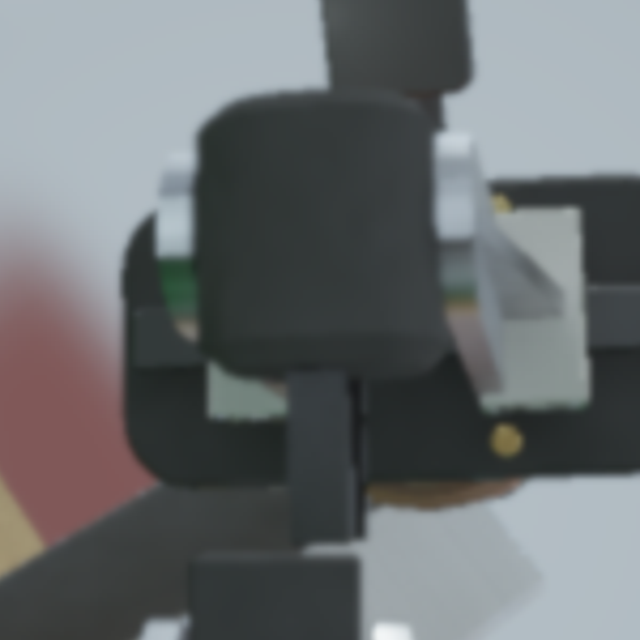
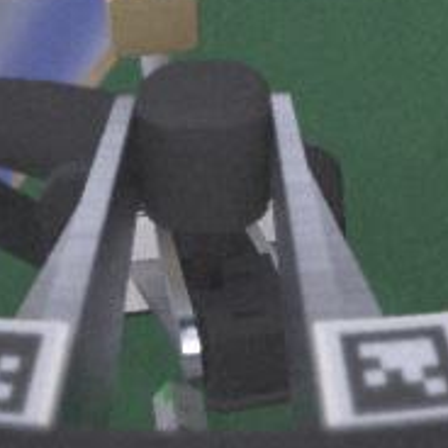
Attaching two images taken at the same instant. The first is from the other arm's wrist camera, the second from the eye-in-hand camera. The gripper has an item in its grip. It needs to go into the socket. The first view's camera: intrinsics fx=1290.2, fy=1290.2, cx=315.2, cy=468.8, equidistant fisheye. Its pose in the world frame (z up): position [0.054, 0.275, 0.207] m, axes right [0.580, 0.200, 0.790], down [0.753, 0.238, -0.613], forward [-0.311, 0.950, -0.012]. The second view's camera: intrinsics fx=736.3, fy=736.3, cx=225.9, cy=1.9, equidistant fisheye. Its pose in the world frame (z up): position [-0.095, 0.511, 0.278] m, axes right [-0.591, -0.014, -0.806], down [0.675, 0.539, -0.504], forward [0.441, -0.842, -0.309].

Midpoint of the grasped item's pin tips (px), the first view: (331, 544)
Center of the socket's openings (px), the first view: (278, 557)
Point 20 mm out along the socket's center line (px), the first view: (278, 382)
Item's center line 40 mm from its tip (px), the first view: (320, 180)
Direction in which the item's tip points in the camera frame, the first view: [0.03, 1.00, -0.02]
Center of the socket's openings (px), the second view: (242, 294)
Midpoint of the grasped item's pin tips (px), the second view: (208, 269)
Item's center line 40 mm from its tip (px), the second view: (203, 115)
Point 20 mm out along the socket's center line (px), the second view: (239, 223)
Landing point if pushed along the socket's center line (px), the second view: (209, 275)
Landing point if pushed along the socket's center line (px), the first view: (331, 559)

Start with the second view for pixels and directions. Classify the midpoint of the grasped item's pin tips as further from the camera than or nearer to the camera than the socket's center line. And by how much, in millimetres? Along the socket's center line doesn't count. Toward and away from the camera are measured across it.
Further, 7 mm

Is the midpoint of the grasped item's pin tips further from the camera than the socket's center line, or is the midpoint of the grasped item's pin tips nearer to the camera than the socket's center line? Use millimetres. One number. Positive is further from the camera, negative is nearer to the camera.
7

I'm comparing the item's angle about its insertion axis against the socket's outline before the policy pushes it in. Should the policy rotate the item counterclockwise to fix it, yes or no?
Yes.

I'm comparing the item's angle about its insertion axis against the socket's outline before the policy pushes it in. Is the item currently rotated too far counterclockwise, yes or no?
No.

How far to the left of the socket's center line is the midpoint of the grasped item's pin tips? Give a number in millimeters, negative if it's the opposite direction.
7

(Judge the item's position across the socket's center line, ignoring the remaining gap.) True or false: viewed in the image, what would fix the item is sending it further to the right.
True

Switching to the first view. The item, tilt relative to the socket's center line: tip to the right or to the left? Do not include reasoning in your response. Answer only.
Right

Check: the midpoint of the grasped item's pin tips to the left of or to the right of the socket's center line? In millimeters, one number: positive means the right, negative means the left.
6
